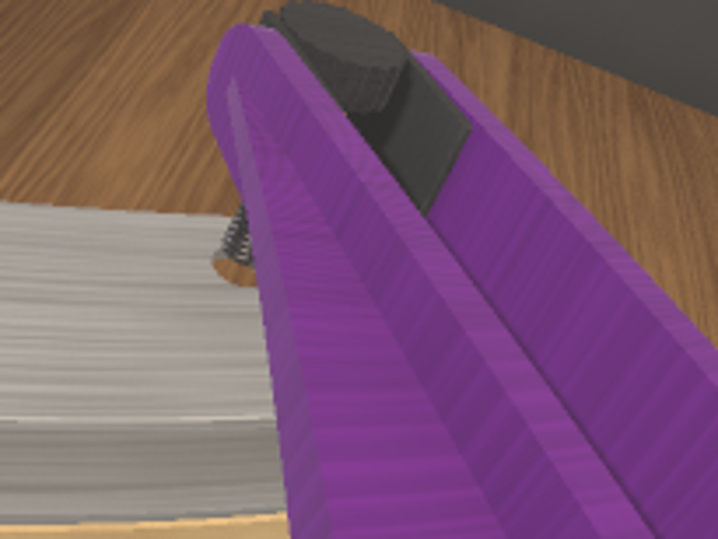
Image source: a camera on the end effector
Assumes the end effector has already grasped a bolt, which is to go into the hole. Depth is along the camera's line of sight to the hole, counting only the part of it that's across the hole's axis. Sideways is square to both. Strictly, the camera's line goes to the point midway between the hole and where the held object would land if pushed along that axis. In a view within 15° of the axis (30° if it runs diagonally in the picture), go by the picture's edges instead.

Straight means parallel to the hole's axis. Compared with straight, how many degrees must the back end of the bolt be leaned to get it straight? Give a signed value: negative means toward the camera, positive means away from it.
-3°
